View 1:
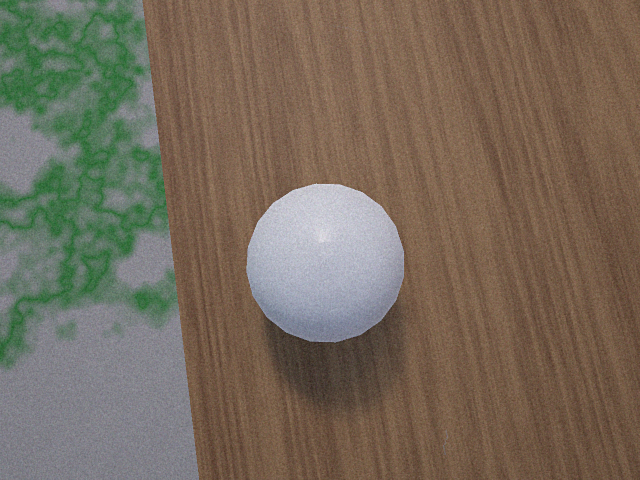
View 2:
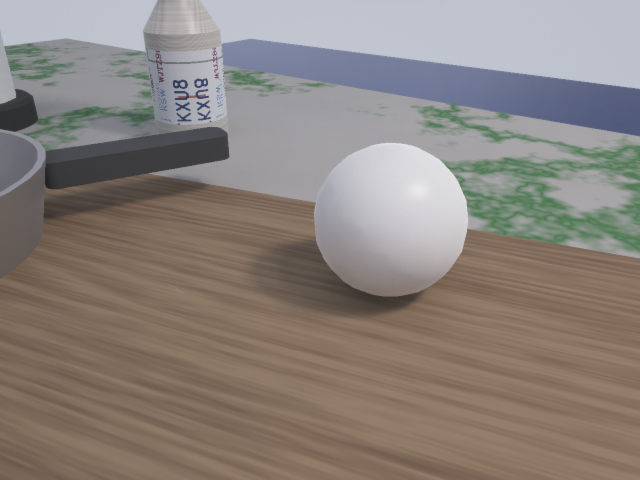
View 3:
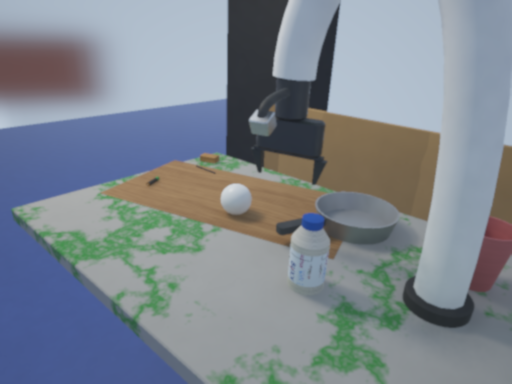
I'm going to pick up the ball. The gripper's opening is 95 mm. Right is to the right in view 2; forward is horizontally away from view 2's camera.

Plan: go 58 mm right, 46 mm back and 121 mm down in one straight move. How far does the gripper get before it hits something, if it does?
About 104 mm
